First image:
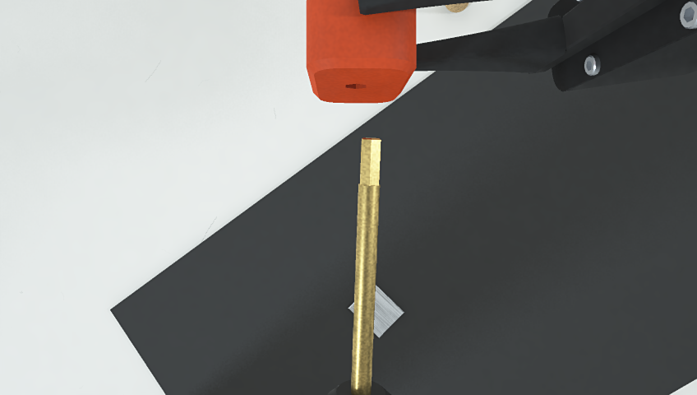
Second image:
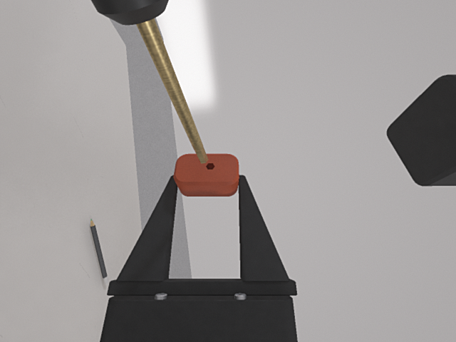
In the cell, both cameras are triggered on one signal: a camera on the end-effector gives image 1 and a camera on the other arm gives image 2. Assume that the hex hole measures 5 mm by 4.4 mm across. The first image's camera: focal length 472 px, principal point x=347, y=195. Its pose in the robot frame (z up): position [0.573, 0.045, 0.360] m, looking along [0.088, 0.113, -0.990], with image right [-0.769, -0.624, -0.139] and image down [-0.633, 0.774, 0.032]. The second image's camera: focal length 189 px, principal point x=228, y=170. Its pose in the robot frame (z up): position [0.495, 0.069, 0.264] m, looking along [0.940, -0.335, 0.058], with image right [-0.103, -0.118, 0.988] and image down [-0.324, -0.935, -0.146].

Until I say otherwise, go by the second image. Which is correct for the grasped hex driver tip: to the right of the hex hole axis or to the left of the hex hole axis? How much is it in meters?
Left, 0.0028 m

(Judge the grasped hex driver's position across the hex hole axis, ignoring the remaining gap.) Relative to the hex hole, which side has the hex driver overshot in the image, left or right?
Left

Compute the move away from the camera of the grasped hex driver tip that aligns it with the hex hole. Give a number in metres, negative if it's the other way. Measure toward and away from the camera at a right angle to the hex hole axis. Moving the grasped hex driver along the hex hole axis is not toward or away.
0.0028

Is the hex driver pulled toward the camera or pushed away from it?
pulled

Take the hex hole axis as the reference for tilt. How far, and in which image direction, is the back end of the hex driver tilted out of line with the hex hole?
8° to the left

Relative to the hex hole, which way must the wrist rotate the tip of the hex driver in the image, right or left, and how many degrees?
Left, 8 degrees

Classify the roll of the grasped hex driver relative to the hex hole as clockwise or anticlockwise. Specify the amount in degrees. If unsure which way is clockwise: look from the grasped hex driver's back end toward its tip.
Can't tell exactly from this view: somewhere between 18 degrees clockwise and 10 degrees anticlockwise. I'd look again from closer, or from another side.

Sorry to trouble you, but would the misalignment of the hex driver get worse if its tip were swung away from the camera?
No

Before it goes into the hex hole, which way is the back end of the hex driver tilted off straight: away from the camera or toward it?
The back end is tilted 3° away from the camera.
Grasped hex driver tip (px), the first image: x=371, y=138
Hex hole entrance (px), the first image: x=356, y=86
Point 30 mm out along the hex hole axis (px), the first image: x=355, y=229
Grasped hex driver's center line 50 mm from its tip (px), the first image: x=362, y=357
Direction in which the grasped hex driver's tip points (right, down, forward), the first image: [0.03, -0.99, -0.15]
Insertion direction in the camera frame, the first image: [0.00, -1.00, -0.01]
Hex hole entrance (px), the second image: x=210, y=166
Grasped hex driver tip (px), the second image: x=203, y=160
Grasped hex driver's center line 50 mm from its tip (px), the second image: x=158, y=53
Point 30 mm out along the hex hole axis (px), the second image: x=204, y=126
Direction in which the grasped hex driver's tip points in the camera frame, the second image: [0.14, 0.54, 0.83]
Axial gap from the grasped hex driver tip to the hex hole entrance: 0.0105 m
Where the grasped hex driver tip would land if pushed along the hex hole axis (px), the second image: x=206, y=171
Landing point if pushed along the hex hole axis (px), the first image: x=371, y=88
